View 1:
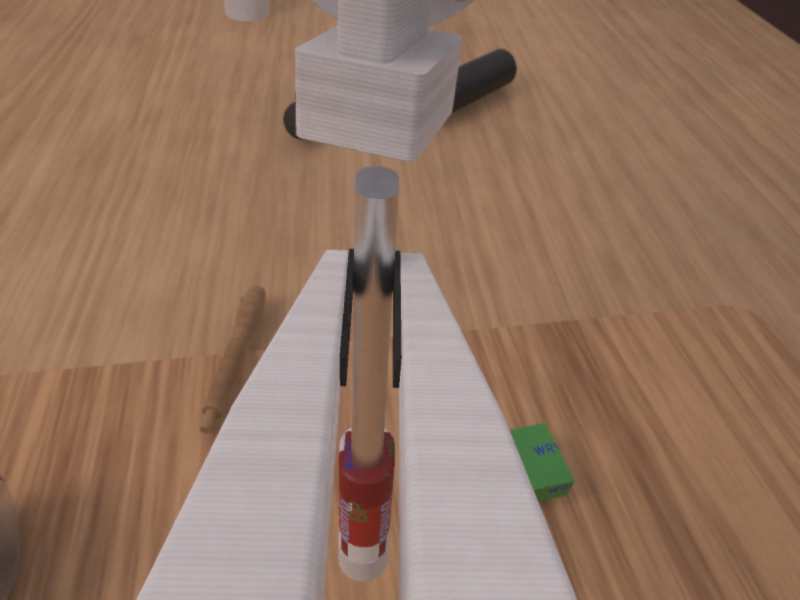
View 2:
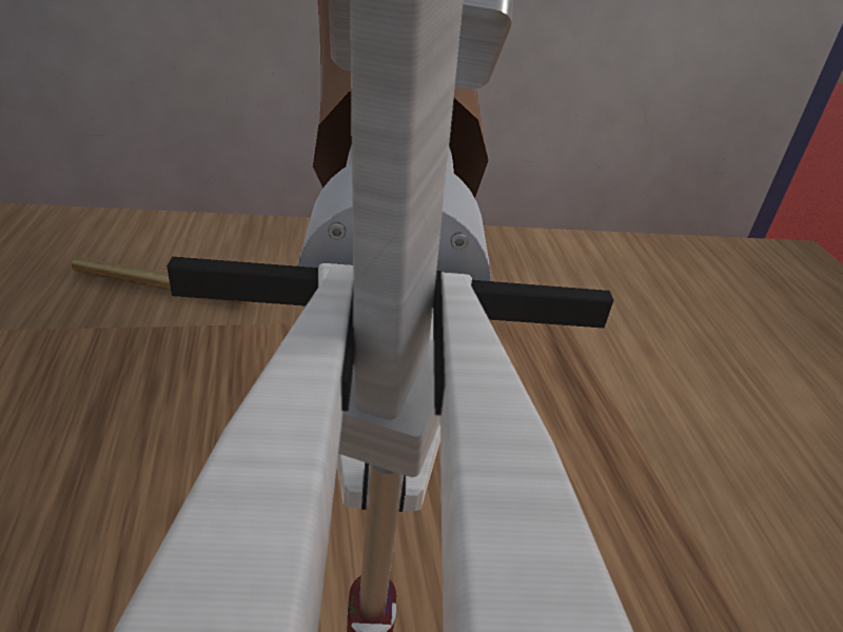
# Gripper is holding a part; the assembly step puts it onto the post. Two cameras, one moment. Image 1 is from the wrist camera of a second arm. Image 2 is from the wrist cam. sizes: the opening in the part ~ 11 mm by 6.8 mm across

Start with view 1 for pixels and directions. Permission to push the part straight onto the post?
No. Twist the part 18° anticlockwise, as seen from its rear end. Then push it straight on.

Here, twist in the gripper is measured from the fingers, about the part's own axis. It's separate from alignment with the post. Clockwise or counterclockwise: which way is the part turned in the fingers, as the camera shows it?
clockwise

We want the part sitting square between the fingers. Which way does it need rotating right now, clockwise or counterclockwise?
It needs rotating counterclockwise, by 18°.
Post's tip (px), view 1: [377, 181]
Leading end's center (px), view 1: [379, 123]
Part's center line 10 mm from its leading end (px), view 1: [384, 50]
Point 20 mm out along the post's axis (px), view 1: [382, 42]
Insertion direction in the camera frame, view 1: [-0.05, 0.79, 0.61]
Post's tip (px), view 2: [388, 449]
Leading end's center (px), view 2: [391, 418]
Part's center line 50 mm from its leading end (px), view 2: [403, 160]
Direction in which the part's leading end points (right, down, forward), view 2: [-0.06, 0.74, 0.66]
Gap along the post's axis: 9 mm
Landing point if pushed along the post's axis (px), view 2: [388, 449]
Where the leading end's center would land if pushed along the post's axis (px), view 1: [377, 181]
